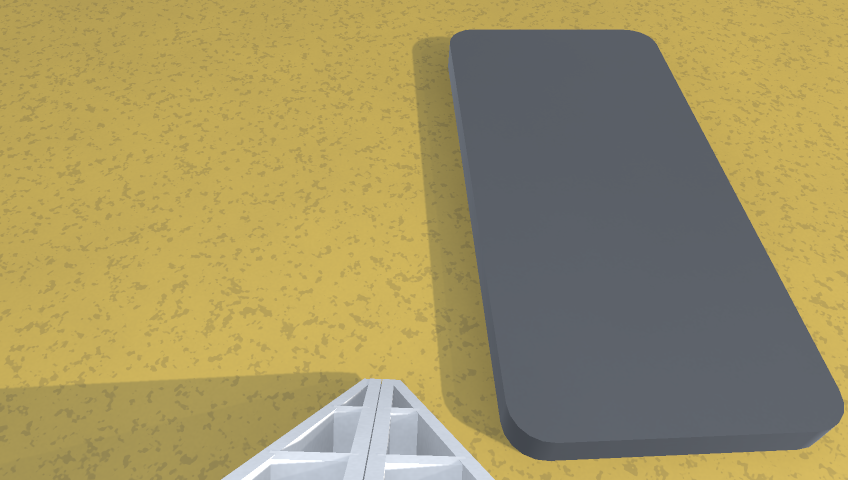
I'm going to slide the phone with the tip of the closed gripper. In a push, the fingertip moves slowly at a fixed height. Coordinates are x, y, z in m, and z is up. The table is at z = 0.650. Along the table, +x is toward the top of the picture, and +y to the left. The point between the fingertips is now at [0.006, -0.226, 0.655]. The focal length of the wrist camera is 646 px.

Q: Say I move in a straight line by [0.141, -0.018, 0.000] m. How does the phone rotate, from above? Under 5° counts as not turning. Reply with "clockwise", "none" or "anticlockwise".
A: none

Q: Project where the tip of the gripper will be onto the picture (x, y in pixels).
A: [447, 45]

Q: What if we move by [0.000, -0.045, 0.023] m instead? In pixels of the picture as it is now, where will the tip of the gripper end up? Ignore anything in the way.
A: [607, 345]
